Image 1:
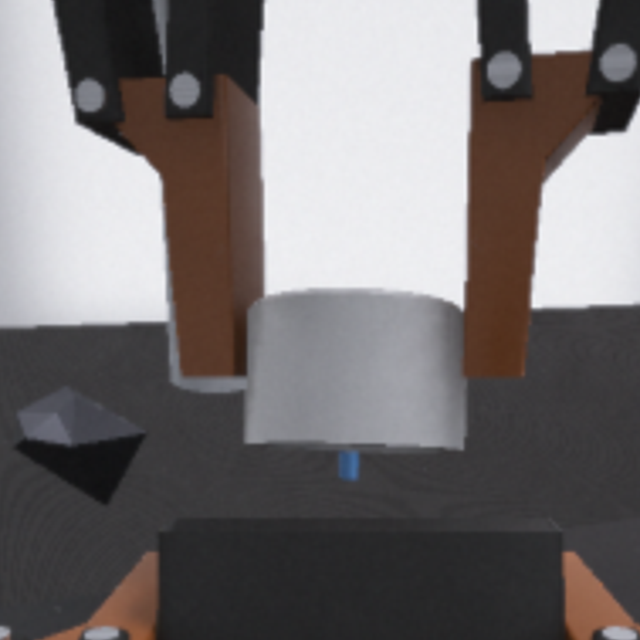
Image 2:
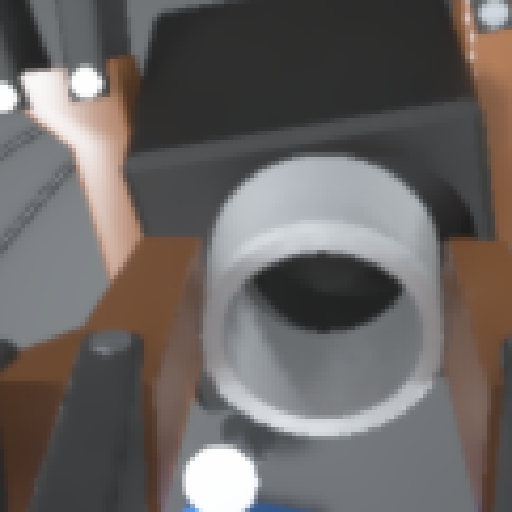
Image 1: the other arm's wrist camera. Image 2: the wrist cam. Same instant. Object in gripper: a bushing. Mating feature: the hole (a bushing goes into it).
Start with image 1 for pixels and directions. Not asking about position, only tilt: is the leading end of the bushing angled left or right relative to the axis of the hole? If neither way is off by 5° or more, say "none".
none
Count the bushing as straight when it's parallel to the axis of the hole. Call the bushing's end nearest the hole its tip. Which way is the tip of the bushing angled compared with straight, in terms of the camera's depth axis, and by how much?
Away from the camera, 8°
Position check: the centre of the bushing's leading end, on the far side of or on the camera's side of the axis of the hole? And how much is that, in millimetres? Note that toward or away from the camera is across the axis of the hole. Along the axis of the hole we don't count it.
10 mm to the camera's side
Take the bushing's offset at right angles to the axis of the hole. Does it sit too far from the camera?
No.
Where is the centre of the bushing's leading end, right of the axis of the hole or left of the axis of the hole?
right
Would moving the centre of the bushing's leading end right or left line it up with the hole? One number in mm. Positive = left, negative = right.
6
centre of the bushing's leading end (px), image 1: (354, 448)
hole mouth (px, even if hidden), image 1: (322, 530)
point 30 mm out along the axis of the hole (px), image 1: (322, 364)
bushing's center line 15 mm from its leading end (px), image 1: (357, 357)
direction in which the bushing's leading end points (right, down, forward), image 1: [-0.03, 1.00, 0.06]
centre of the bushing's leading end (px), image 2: (324, 258)
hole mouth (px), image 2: (363, 253)
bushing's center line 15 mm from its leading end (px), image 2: (323, 309)
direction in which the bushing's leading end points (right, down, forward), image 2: [-0.01, -0.45, 0.89]
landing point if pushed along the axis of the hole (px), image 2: (321, 212)
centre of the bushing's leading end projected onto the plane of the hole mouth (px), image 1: (354, 525)
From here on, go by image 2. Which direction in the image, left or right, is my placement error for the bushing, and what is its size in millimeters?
Left, 7 mm
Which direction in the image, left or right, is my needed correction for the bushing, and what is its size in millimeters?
Right, 7 mm
